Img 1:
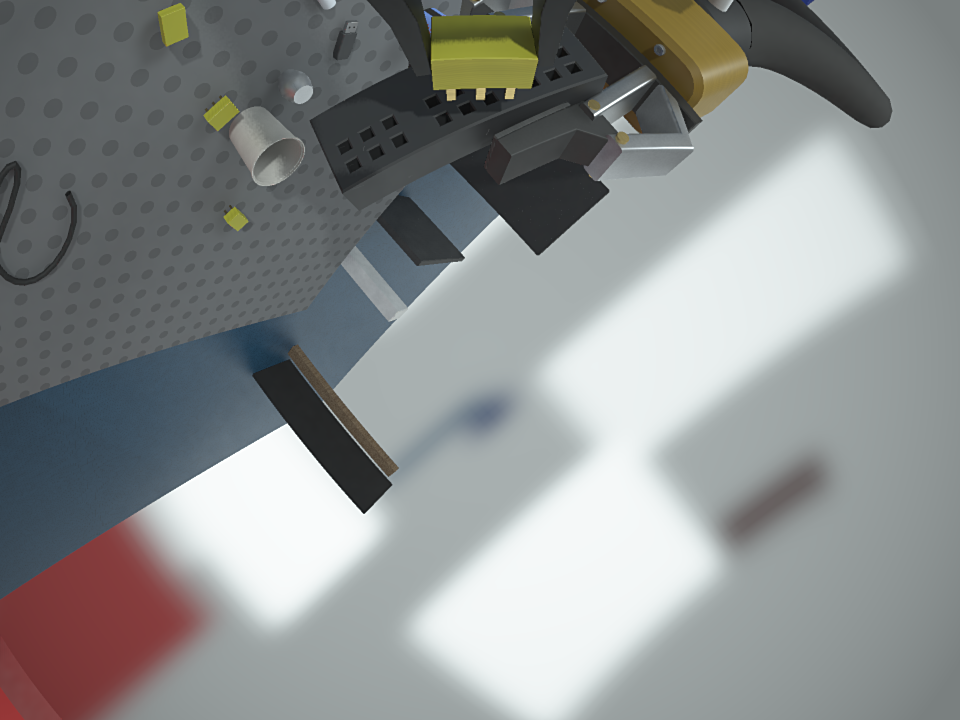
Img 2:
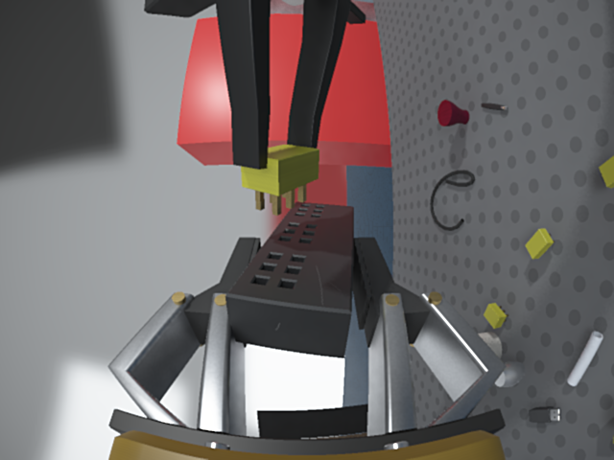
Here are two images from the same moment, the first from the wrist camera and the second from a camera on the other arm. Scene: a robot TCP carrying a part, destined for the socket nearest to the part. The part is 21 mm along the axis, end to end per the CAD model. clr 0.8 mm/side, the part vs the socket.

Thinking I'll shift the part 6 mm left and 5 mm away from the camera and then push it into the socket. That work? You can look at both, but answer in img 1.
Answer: Not yet. Swing the part's rear end 5.2 degrees left and 2.4 degrees towards the camera, pivoting on its leading end. Roll it 23.8 degrees counterclockwise, as seen from its rear end. Then make that move, and push it straight in.
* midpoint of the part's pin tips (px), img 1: (479, 85)
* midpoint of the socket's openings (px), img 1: (460, 99)
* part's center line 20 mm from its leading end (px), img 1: (482, 37)
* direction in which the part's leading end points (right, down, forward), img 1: [-0.04, 0.04, 1.00]
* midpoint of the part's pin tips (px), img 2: (281, 204)
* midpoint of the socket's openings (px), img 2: (299, 232)
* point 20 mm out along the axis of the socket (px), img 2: (300, 184)
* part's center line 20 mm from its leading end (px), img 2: (281, 153)
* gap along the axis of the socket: 12 mm
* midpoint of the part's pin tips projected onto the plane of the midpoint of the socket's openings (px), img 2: (281, 234)
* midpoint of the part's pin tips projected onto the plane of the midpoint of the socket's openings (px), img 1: (480, 108)
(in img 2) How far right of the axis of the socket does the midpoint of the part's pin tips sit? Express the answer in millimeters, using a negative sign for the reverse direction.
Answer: -7
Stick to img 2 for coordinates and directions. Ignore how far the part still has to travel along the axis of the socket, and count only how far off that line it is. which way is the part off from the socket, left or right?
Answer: left
